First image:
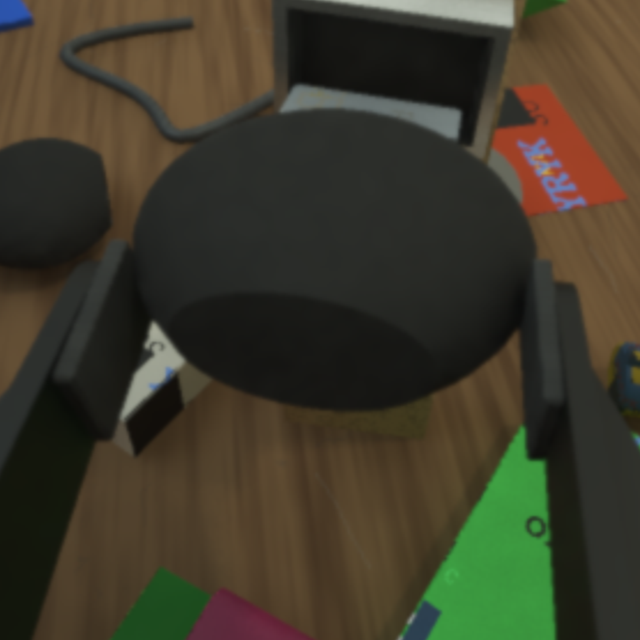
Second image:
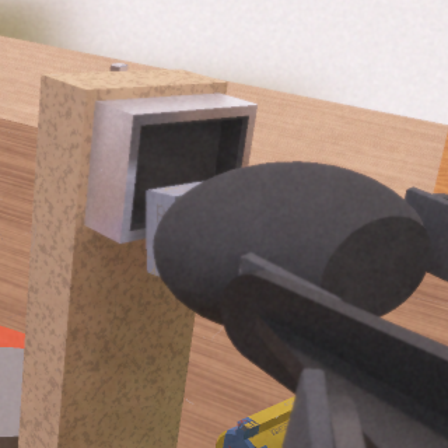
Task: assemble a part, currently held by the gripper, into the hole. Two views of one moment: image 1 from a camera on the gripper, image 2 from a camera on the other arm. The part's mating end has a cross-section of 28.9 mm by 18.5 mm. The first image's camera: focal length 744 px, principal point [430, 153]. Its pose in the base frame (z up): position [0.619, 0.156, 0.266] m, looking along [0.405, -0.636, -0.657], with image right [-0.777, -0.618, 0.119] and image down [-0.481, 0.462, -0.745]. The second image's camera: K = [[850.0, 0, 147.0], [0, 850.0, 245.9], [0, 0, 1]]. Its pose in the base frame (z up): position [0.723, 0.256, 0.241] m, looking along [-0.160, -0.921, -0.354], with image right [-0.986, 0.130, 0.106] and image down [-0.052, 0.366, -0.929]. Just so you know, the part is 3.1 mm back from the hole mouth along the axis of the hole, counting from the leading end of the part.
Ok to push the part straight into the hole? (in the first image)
Not yet. Swing the part's back end 3 degrees to the right and 9 degrees further from the camera, pivoting on its tip. Shift the part 11.0 mm nearer to the camera. Then push it straight in.

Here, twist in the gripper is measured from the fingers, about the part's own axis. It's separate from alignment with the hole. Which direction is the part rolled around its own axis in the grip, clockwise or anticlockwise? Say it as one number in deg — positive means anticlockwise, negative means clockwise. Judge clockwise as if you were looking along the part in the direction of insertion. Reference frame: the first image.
-5

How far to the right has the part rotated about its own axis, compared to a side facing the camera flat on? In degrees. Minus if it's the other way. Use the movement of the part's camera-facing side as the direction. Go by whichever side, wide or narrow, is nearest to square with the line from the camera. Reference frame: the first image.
-11
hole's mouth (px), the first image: [385, 81]
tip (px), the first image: [374, 140]
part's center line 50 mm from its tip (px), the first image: [305, 347]
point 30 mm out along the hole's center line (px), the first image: [359, 203]
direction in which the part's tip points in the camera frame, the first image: [0.11, -0.52, 0.85]
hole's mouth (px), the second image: [191, 171]
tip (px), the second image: [192, 221]
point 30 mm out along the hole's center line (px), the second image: [293, 211]
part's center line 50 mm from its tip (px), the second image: [374, 267]
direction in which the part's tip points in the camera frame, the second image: [-0.63, -0.19, 0.75]
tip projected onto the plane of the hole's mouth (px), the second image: [183, 217]
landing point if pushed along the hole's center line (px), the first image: [377, 129]

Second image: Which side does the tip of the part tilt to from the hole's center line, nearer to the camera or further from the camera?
further

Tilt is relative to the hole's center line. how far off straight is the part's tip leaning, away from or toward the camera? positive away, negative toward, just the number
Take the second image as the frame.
+6°
